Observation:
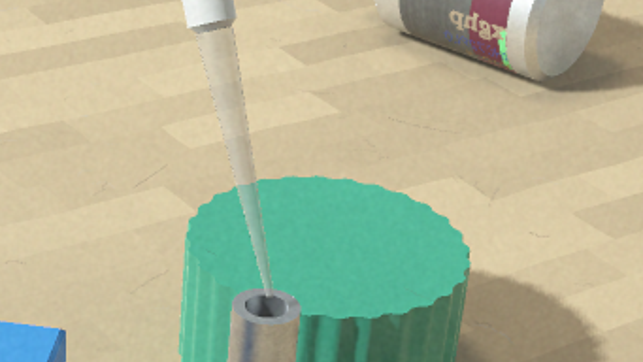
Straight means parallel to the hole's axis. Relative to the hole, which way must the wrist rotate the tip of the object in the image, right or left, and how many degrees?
Left, 17 degrees
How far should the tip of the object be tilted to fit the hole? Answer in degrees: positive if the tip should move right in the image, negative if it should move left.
-17°
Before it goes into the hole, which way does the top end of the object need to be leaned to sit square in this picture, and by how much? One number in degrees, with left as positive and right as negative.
-17°
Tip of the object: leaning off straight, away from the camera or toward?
Toward
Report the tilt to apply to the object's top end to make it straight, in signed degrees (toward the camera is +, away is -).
+22°
